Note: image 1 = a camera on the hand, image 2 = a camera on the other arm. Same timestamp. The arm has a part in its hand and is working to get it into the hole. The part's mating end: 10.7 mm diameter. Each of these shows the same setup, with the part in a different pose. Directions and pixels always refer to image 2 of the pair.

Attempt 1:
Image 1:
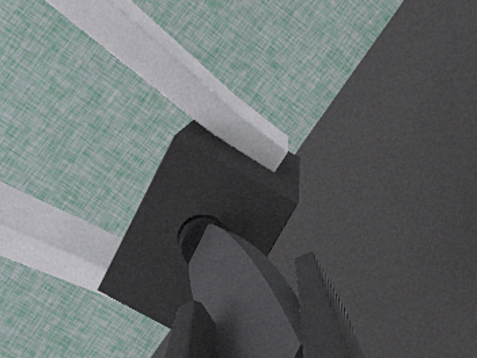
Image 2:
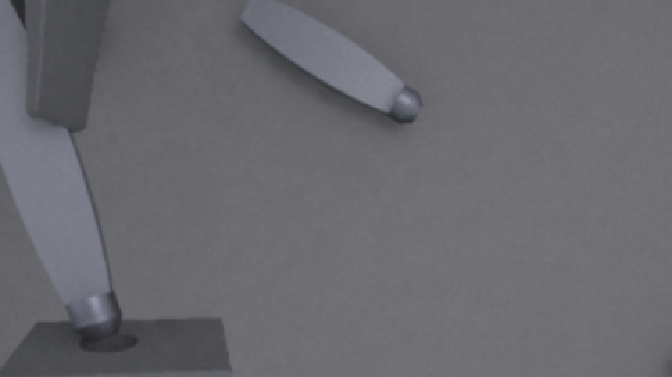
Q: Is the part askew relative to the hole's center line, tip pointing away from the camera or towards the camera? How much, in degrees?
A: 18° towards
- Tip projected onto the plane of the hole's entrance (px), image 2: [104, 344]

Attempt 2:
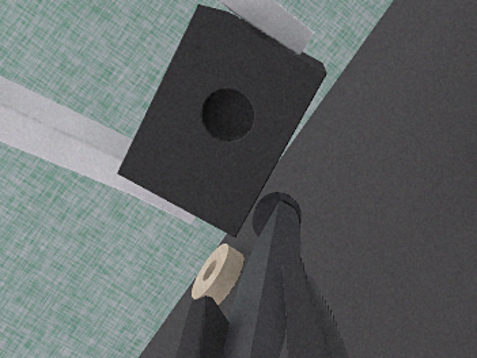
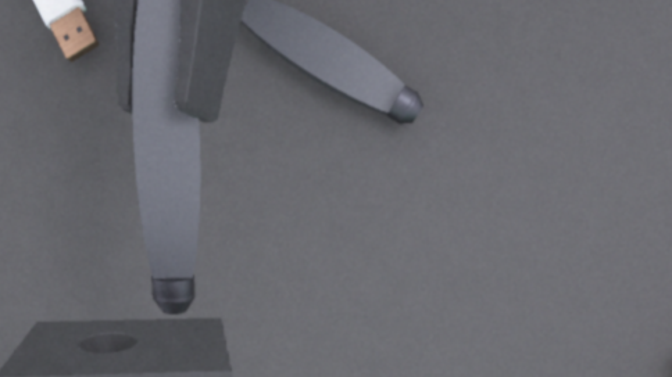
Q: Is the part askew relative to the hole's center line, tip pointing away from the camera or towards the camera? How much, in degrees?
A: 0°
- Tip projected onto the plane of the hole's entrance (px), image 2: [174, 311]

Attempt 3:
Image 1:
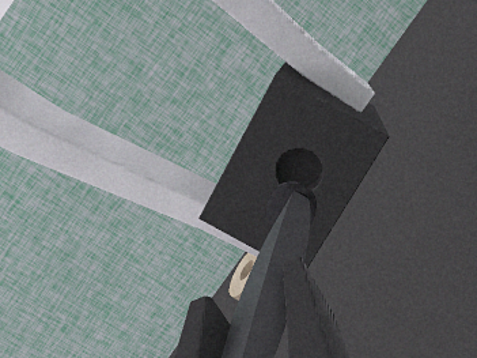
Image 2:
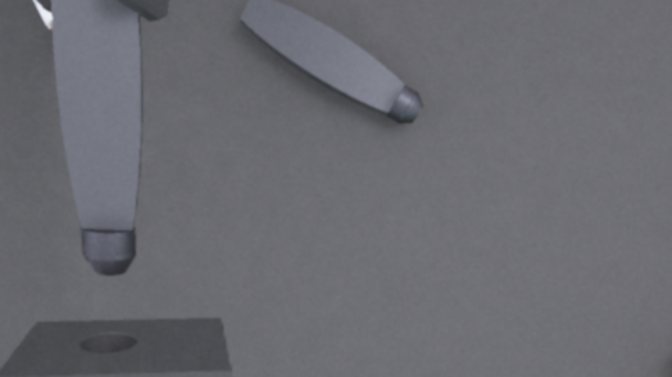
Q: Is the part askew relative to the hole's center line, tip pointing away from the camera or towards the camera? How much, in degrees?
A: 2° away
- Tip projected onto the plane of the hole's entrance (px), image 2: [117, 340]

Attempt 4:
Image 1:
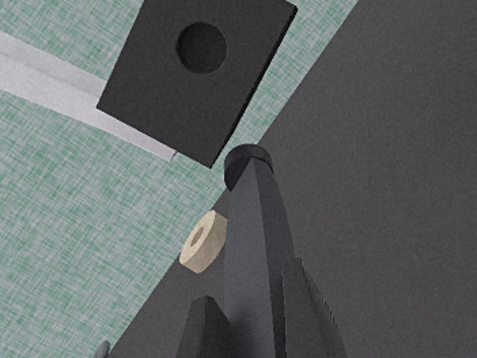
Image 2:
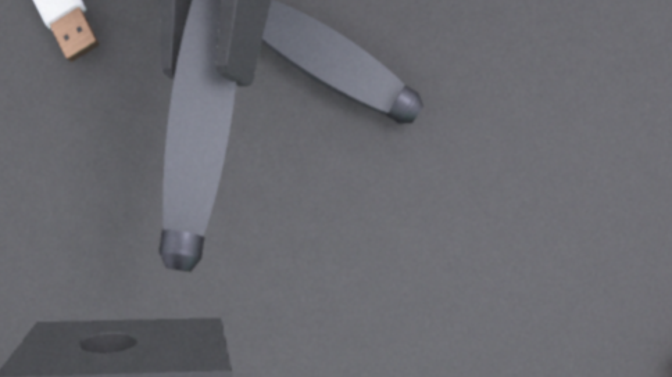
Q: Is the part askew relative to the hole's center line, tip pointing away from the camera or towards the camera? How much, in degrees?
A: 14° towards
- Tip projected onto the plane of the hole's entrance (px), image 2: [179, 310]

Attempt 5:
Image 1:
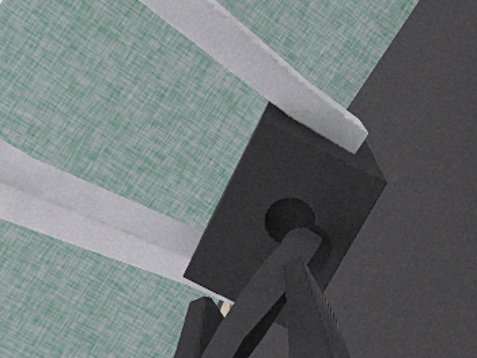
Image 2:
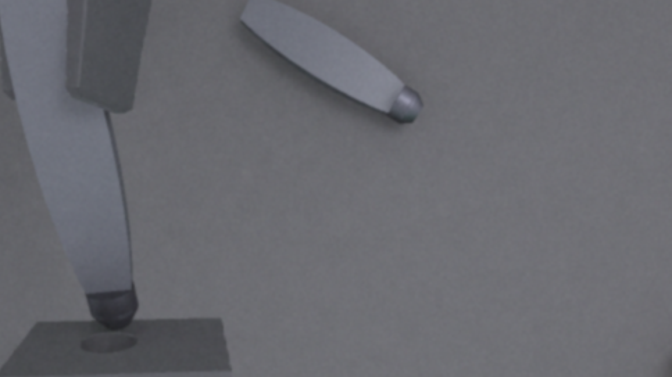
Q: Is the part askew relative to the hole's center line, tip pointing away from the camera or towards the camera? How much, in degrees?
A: 13° away
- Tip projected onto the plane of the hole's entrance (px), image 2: [119, 332]
